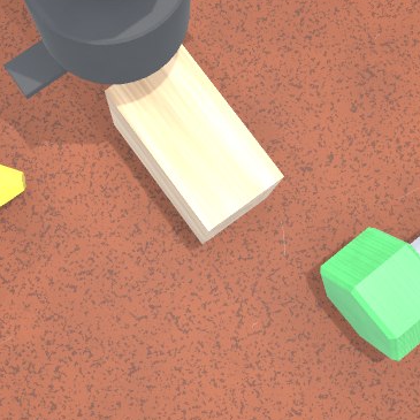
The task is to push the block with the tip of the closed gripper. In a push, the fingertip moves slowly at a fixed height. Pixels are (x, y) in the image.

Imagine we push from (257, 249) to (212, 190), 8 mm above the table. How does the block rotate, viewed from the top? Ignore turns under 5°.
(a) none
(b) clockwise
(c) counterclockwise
a
